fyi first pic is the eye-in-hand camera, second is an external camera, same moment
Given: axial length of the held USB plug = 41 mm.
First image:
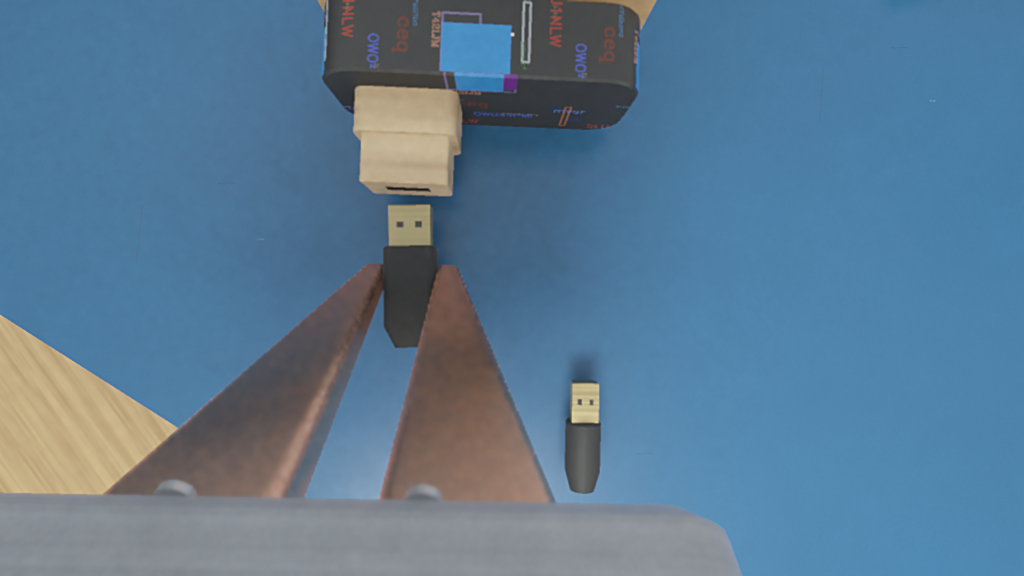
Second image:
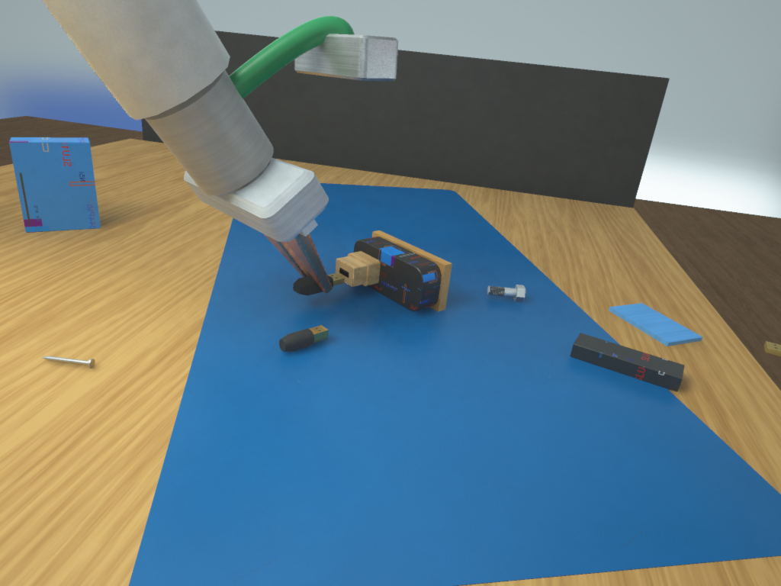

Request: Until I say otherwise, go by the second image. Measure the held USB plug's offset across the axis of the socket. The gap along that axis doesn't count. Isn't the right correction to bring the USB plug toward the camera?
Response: Yes
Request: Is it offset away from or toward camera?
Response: Away
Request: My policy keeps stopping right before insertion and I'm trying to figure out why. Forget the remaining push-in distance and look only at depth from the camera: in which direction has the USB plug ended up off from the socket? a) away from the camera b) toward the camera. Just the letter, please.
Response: a
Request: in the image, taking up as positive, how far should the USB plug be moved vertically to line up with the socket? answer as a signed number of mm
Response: +3.4 mm
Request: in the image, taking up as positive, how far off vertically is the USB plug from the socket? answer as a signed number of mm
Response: -3.4 mm
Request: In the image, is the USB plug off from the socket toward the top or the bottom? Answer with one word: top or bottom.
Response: bottom
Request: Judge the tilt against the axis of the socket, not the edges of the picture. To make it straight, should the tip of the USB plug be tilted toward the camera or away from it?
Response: The tip should be tilted 3° toward the camera.
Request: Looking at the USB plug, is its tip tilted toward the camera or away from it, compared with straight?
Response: away
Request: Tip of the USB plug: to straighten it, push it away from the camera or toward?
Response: Toward
